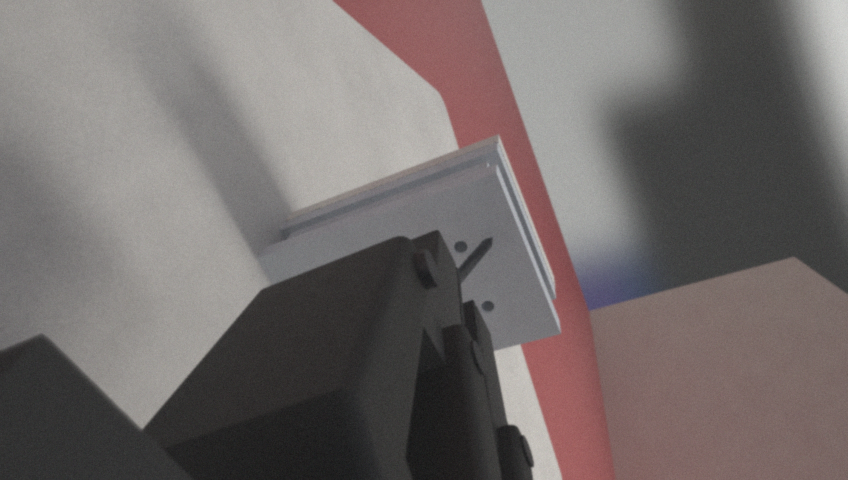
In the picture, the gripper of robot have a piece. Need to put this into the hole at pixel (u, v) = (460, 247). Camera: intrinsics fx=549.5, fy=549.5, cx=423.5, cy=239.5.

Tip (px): (492, 237)
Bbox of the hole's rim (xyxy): [453, 241, 467, 253]
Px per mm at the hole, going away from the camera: 3.5

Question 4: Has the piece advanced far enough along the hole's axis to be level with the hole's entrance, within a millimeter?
Yes
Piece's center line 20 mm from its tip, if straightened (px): (489, 281)
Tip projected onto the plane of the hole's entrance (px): (492, 237)

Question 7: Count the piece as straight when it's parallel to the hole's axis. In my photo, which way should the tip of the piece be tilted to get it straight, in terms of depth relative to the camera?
Toward the camera

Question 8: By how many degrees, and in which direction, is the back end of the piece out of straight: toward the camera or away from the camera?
3°, toward the camera

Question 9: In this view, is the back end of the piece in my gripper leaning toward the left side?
Yes

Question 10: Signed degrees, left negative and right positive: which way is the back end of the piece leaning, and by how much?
-17°

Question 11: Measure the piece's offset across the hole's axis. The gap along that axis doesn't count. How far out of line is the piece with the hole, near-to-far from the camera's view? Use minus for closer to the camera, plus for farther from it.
-4 mm

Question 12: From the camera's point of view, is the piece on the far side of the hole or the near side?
The near side
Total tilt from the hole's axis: 17°
